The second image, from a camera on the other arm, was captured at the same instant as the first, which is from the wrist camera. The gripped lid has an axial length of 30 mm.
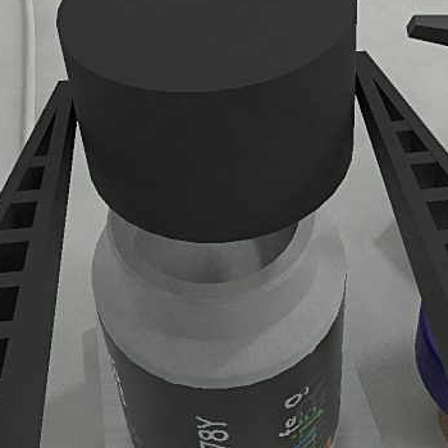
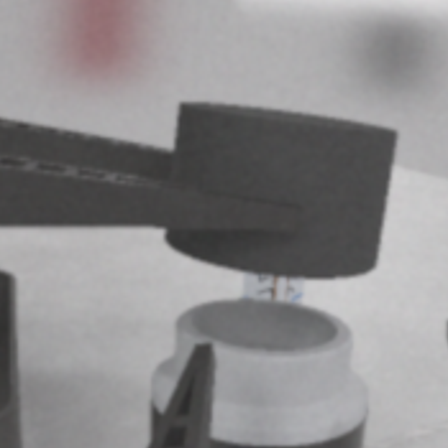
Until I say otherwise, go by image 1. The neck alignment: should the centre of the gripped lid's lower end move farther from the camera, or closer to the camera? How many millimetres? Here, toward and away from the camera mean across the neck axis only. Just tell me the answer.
0.4 mm farther
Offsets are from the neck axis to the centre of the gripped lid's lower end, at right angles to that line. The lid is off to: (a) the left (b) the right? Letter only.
b
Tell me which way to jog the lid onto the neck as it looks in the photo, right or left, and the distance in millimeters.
Left, 2.6 millimeters
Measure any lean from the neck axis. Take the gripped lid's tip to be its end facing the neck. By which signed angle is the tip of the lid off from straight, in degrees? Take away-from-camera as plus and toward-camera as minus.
-3°
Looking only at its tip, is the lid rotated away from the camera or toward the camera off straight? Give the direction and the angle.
Toward the camera, 3°
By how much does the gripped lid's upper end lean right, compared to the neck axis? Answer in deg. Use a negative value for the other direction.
0
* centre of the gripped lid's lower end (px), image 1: (219, 138)
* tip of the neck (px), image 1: (212, 207)
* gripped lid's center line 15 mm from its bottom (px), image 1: (212, 73)
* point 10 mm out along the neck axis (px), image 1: (208, 172)
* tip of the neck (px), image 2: (265, 324)
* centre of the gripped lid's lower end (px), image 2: (270, 249)
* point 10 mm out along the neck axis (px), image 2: (268, 283)
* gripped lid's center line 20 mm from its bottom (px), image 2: (282, 161)
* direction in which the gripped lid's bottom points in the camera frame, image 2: [-0.14, 0.96, 0.23]
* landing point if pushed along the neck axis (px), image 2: (264, 327)
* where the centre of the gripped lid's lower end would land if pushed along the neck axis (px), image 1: (225, 207)
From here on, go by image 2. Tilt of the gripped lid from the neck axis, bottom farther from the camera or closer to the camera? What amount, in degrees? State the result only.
1 degree closer
